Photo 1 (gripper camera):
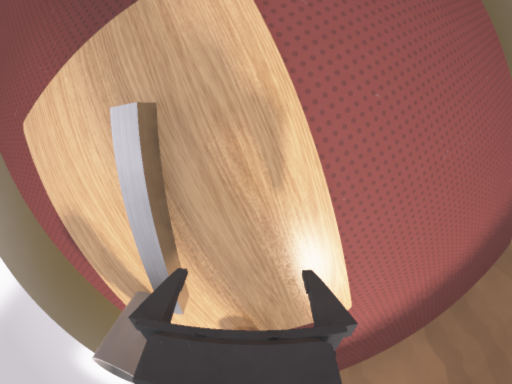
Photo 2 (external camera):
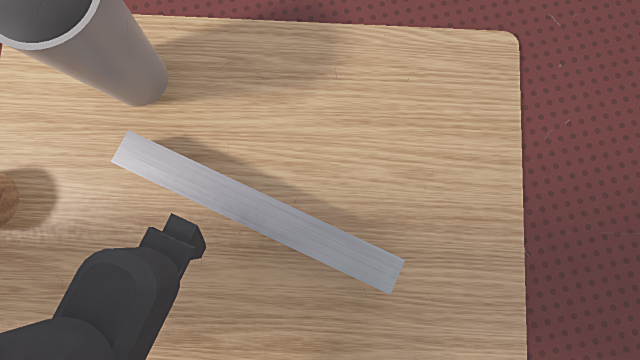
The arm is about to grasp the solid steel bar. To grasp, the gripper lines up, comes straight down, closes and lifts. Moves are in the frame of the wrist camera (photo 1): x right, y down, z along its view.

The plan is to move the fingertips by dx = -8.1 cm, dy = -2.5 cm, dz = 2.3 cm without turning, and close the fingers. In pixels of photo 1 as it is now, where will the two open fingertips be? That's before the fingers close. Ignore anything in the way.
[115, 226] and [196, 230]

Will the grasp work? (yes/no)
yes
